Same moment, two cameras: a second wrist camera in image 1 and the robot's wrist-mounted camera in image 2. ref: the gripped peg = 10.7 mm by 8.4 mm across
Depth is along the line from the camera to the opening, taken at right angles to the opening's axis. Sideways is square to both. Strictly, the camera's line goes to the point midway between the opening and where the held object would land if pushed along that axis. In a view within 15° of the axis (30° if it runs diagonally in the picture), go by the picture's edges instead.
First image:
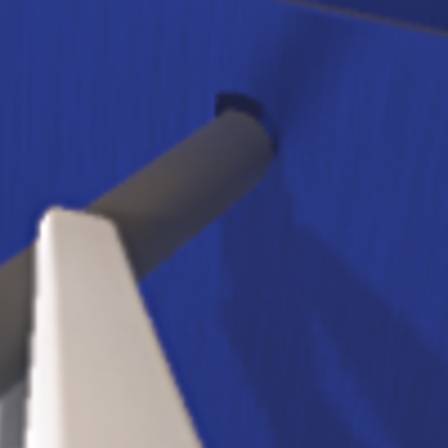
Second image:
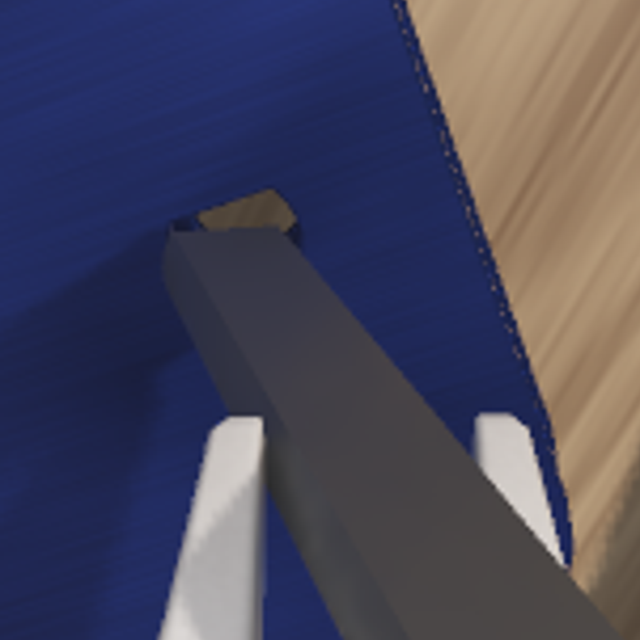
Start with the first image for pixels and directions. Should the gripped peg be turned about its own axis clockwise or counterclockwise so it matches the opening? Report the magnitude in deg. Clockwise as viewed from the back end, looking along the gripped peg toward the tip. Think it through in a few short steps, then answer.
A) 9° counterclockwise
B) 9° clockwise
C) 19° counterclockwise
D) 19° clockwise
Across its tip, its midline runs from (203, 134) to (259, 169)
Matched to the opening, that would run from (199, 143) to (263, 159)
So it's rolled about 19° clockwise
Answer: C
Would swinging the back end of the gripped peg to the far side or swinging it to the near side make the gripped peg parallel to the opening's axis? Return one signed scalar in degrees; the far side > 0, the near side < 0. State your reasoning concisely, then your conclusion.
If it were straight, the gripped peg would be seen about 35° from end-on
It's seen about 24° from end-on
Its back end leans 35 - 24 = 11° to the near side, so its tip points to the far side
Answer: 11
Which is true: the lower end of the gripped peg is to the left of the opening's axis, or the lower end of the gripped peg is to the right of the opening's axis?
Right
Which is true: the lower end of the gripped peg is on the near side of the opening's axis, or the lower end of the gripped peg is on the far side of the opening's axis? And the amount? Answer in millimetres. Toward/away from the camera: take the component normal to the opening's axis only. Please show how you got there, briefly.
The first image: tip at (231, 151), opening at (236, 133)
The second image: tip at (226, 264), opening at (233, 242)
Let g be the gap along the axis, d the offset away from the first image's camera, and s the offset to the right in the first image
s ≈ 1.0 mm
In the first image it looks 2.2 mm out along the axis: 0.57 g + 0.82 d = 2.2
In the second image it looks -0.1 mm across the axis (right is positive): -1.0 d + 0.09 s = -0.1
Solving: g = 3.6 mm, d = 0.2 mm
Answer: Far side, 0.2 mm
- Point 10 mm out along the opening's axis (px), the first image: (206, 168)
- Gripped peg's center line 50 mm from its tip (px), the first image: (69, 273)
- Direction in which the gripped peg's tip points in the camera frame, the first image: [0.48, -0.28, 0.83]
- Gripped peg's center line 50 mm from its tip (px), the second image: (345, 446)
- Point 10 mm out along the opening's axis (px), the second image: (225, 276)
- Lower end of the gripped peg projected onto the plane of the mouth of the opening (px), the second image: (229, 252)
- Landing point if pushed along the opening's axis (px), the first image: (241, 138)
